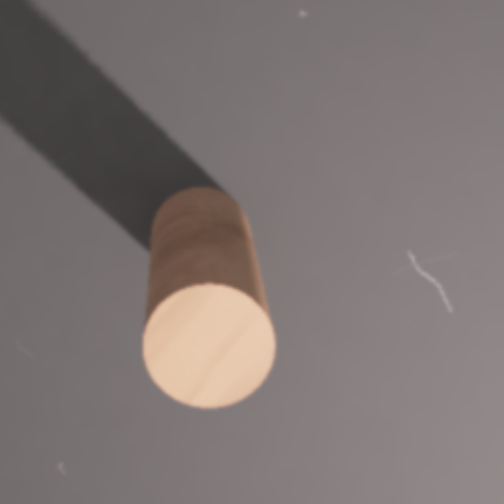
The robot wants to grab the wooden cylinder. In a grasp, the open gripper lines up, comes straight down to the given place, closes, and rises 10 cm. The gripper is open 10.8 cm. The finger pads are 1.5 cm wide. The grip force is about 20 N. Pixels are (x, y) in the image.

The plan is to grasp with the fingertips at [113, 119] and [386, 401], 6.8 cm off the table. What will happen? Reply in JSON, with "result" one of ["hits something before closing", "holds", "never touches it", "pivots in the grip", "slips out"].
{"result": "slips out"}
